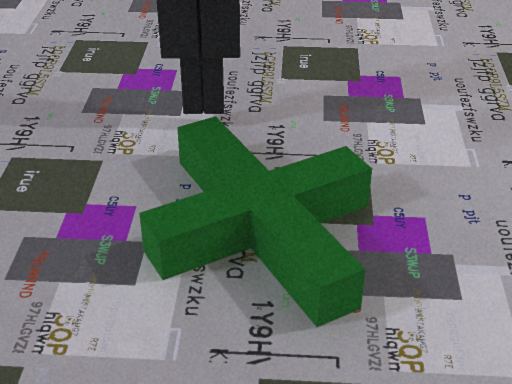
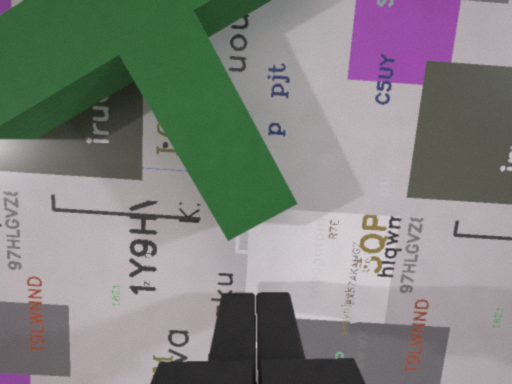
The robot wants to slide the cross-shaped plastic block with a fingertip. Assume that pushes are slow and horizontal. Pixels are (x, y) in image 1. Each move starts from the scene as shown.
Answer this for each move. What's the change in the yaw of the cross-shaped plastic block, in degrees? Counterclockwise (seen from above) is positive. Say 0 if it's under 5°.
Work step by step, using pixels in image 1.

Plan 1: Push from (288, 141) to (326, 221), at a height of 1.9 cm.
Center of mass: (260, 209)
Looking along the push, its line passes 3.0 cm left of the center of mass.
Pushing on the left turns it clockwise.
Answer: -38

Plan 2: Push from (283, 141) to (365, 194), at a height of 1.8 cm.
Center of mass: (260, 209)
Looking along the push, its line passes 4.9 cm left of the center of mass.
Pushing on the left turns it clockwise.
Answer: -28

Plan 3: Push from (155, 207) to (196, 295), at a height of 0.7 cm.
Center of mass: (260, 209)
Looking along the push, its line passes 5.1 cm right of the center of mass.
Pushing on the right turns it counterclockwise.
Answer: 38
